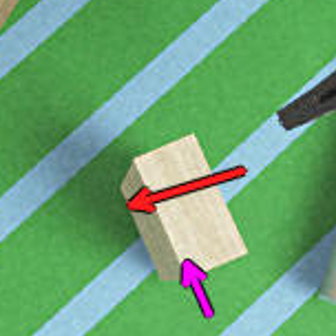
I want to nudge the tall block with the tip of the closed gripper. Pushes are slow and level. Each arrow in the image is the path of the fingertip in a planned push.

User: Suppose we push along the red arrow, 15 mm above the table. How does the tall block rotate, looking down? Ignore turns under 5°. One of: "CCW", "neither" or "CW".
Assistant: CCW
